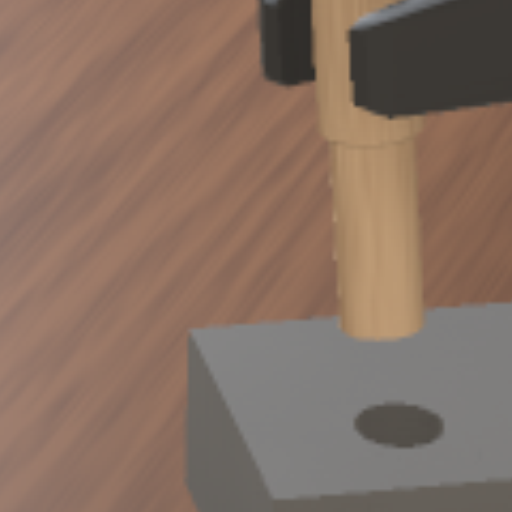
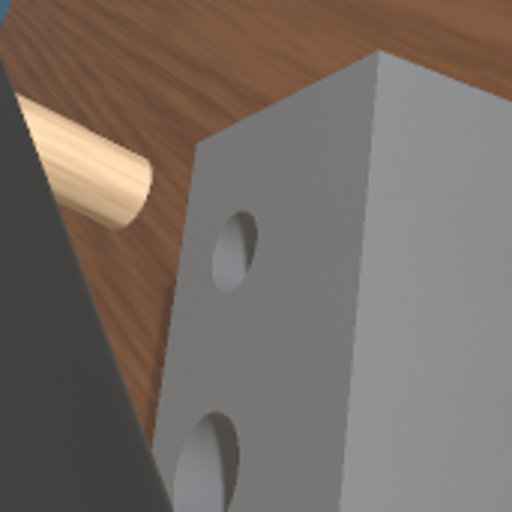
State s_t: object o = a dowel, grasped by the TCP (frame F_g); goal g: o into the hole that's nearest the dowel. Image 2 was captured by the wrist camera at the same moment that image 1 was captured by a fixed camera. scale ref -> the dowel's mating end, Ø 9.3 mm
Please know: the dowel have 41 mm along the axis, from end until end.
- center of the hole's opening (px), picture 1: [399, 425]
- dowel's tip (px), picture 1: [382, 324]
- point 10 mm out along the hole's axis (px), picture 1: [403, 346]
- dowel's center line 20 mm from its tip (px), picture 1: [373, 153]
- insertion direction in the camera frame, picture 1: [0.00, 0.90, 0.44]
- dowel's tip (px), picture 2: [127, 193]
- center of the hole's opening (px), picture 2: [234, 251]
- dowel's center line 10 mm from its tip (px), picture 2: [59, 159]
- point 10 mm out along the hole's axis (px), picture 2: [160, 225]
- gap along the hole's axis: 14 mm
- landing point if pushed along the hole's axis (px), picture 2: [229, 229]
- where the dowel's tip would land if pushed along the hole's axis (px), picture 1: [376, 436]
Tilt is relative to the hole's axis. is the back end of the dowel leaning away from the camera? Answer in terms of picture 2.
no
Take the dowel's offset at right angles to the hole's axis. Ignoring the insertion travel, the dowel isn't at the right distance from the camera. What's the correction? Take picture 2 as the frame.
Bring it closer to the camera.
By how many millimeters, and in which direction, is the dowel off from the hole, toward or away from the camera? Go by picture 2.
3 mm away from the camera
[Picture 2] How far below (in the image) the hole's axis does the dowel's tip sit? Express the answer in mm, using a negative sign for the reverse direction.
-2
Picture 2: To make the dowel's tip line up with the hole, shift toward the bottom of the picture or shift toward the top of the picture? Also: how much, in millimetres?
2 mm down
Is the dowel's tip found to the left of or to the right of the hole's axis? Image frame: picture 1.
left
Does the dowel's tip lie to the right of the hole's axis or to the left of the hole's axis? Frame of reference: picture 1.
left
